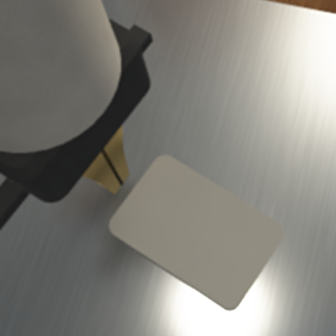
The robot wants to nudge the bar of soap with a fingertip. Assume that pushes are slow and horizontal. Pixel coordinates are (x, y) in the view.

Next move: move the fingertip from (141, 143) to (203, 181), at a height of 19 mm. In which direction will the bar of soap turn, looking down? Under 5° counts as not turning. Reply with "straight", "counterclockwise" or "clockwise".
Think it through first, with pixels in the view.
In the view, it goes mostly right.
The center of mass is at (197, 233).
The push's line passes above the center of mass.
Pushing right, above the center of mass, turns it clockwise.
Answer: clockwise
